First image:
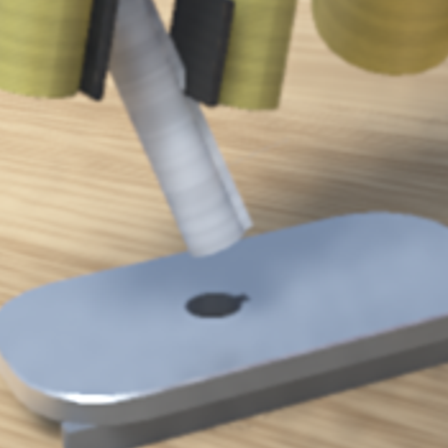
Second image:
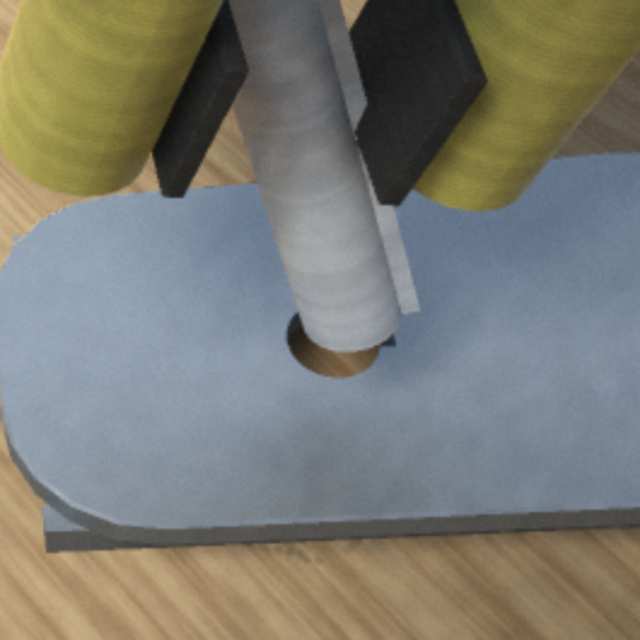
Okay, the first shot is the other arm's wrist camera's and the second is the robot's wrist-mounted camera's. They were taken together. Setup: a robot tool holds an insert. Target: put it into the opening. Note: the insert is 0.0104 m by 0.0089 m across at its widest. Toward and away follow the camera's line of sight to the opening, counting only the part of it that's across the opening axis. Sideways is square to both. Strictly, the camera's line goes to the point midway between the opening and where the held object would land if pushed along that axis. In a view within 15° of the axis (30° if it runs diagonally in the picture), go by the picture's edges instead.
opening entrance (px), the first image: [213, 305]
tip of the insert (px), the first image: [217, 242]
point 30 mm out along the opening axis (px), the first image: [204, 128]
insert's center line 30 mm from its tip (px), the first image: [138, 65]
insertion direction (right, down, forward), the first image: [0.06, 0.95, 0.32]
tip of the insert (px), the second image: [351, 316]
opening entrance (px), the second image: [332, 339]
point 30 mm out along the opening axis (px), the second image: [380, 170]
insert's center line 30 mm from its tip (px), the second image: [282, 82]
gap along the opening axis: 13 mm
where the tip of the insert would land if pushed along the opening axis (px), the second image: [332, 382]
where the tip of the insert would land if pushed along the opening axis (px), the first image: [221, 319]

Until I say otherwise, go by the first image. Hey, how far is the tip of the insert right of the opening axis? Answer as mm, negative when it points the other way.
1

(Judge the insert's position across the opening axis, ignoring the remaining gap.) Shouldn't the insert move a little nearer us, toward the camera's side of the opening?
No

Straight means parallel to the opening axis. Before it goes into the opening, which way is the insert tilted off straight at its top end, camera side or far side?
Far side

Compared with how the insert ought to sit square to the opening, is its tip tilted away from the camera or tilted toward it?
Toward it

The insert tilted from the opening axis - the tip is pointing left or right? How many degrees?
right, 20°

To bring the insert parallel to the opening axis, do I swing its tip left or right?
left

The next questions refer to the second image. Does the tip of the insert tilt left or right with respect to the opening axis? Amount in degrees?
right, 20°

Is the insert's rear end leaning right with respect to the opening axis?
no
